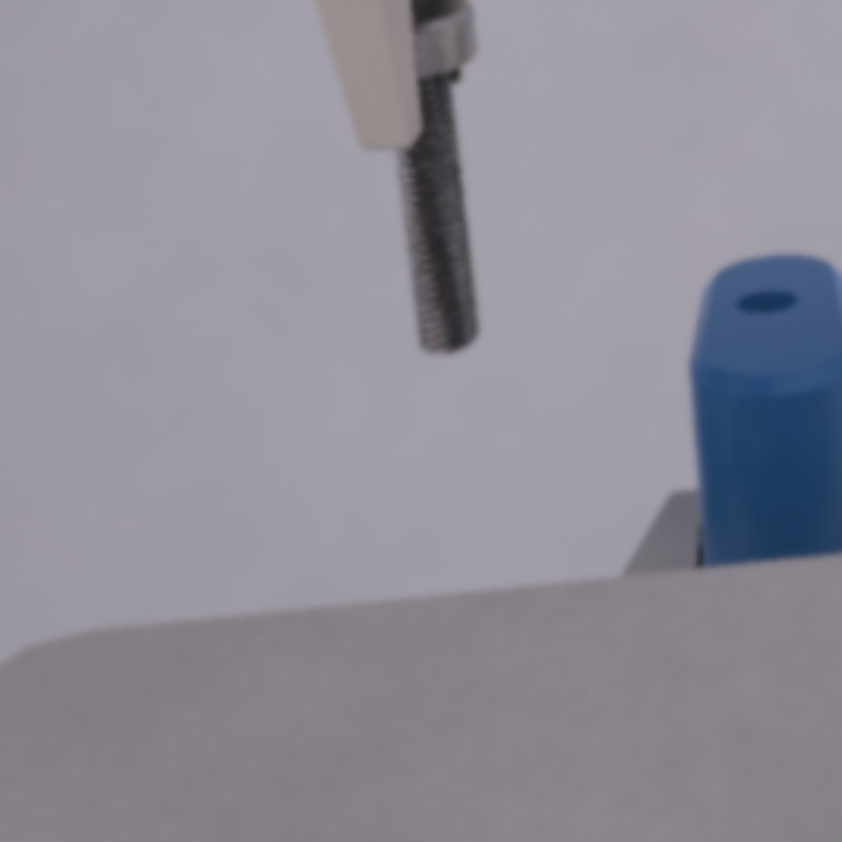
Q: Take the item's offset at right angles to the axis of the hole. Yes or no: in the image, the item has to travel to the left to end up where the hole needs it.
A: No
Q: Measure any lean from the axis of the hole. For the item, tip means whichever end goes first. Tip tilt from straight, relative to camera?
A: 15° away from the camera.
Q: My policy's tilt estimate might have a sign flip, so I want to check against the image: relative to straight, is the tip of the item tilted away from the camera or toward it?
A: The tip is tilted away from the camera.
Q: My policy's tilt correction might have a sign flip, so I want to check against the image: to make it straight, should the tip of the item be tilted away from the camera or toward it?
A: The tip should be tilted toward the camera.
